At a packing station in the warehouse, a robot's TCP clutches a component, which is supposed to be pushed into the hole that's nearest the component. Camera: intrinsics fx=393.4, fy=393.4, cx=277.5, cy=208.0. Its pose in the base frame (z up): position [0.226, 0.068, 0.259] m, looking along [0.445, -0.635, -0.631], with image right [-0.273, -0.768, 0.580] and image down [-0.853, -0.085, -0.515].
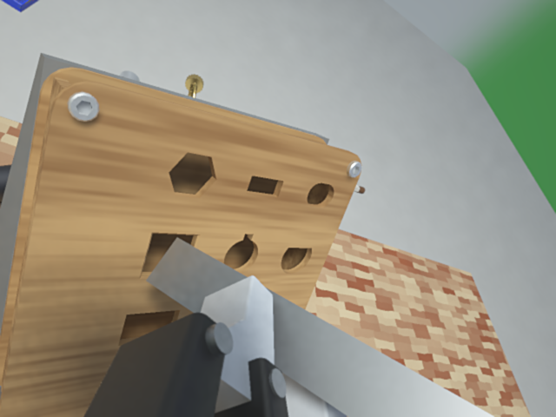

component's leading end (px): [174, 267]
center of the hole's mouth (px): [170, 256]
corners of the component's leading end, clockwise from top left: [177, 237], [198, 256], [171, 296], [145, 280]
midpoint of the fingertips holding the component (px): [273, 329]
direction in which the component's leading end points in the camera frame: [-0.81, -0.36, 0.45]
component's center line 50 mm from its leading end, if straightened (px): [276, 415]
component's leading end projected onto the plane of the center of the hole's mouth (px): [162, 251]

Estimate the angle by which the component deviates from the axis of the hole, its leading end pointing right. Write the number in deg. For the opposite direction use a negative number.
-18

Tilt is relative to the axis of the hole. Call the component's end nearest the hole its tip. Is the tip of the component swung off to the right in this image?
No.

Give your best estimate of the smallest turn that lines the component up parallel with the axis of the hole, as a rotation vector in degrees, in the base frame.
[-12, -4, -18]

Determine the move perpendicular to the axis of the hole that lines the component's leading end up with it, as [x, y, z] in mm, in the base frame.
[-1.0, -2.9, -1.4]

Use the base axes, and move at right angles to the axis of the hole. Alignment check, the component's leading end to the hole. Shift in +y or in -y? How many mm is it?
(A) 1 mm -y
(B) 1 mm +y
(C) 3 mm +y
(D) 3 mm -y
D

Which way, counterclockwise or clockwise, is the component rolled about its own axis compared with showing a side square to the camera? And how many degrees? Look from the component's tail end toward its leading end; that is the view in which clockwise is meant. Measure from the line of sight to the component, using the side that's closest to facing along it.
clockwise, 3°

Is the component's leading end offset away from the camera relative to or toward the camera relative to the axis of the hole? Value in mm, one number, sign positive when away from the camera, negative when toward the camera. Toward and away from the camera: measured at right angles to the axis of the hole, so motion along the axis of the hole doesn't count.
-3

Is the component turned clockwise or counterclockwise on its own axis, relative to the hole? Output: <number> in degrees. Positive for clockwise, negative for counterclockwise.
35

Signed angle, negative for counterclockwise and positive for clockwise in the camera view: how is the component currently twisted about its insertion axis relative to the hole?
35°

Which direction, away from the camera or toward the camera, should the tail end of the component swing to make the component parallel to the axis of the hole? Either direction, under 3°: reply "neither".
toward
